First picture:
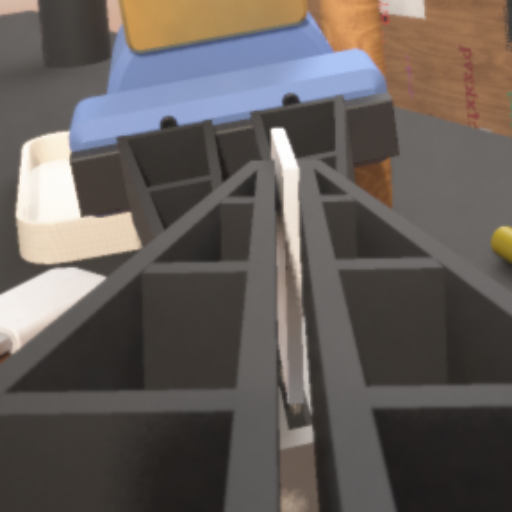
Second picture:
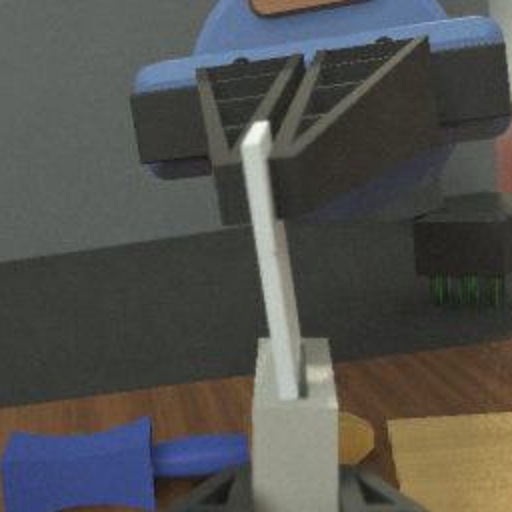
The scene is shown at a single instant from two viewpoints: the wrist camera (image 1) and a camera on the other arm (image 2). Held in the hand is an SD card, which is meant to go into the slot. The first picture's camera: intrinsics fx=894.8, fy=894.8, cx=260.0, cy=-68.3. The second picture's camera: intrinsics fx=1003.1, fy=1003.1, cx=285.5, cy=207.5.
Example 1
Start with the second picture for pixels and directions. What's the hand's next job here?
Swing the SD card's tail end 8 degrees right and 3 degrees away from the camera, pivoting on its leading end. Shift the SD card 2 mm away from the camera. Then push it straight in.
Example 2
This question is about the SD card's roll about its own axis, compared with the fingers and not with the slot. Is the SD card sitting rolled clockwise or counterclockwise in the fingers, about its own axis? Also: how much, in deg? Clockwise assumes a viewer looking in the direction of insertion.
4 degrees counterclockwise
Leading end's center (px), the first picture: (288, 362)
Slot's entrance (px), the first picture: (289, 375)
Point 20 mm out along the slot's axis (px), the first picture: (266, 243)
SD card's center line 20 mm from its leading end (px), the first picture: (285, 227)
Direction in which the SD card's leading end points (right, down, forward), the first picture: [0.02, 1.00, 0.00]
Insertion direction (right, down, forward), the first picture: [0.16, 0.98, 0.06]
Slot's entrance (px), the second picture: (294, 369)
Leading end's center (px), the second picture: (291, 367)
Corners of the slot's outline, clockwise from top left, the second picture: (282, 344), (304, 344), (308, 398), (281, 398)
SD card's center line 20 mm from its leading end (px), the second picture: (269, 222)
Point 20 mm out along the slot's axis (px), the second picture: (294, 223)
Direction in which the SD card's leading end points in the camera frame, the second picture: [0.14, 0.97, 0.18]
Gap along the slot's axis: 1 mm
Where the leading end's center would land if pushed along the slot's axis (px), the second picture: (291, 373)
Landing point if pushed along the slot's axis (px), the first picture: (289, 367)
